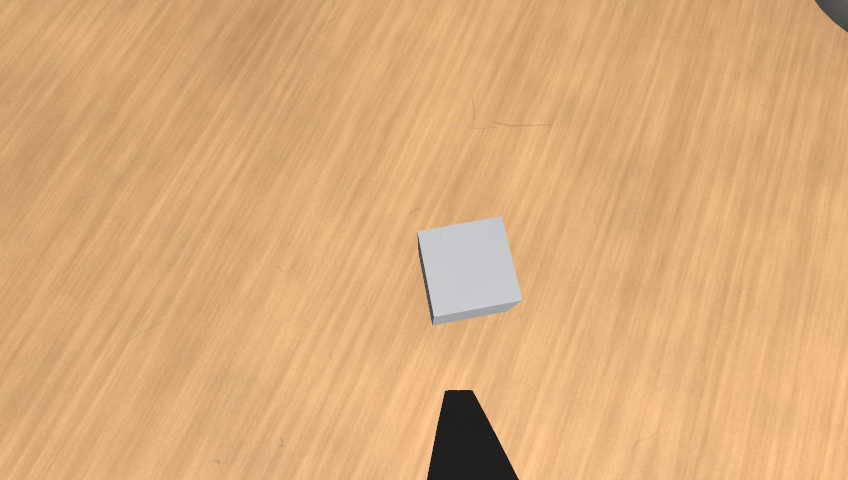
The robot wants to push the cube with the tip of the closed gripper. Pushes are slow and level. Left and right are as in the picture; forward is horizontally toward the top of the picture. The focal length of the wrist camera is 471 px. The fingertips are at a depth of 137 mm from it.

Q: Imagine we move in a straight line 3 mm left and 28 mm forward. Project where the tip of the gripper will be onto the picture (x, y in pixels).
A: [445, 302]

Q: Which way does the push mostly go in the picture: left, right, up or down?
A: up

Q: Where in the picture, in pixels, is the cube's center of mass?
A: [465, 273]

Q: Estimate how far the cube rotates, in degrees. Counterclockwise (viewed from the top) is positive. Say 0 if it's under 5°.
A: -16
